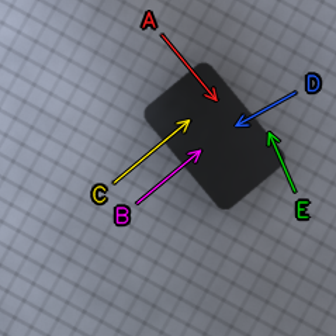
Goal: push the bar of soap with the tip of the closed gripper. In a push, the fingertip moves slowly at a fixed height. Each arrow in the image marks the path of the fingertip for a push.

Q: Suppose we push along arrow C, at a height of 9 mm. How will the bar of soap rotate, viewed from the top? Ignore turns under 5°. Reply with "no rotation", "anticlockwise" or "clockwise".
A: clockwise
